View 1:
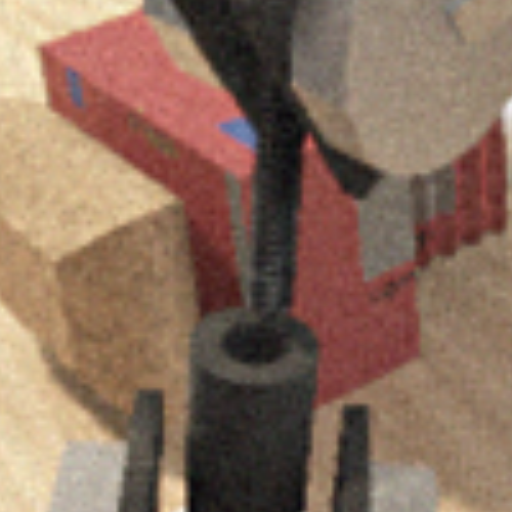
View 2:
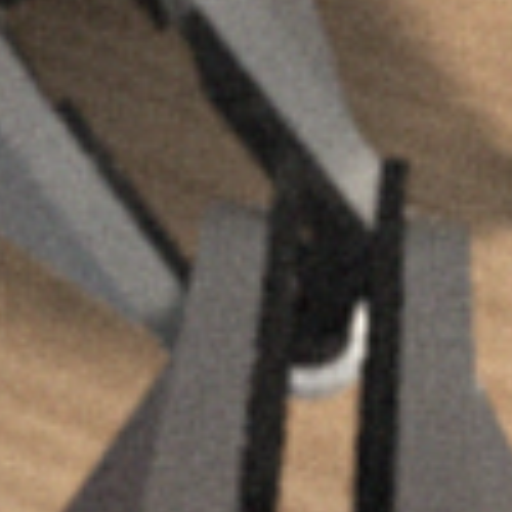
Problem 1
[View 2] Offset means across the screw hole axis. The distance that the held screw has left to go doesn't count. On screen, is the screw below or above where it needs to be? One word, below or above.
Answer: below
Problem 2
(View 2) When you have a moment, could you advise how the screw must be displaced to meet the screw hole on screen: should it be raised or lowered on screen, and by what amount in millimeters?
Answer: Raised, 3.0 mm
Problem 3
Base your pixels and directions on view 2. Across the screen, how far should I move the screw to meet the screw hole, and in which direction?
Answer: 1.4 mm to the left
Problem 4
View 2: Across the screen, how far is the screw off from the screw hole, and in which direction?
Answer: 1.4 mm to the right
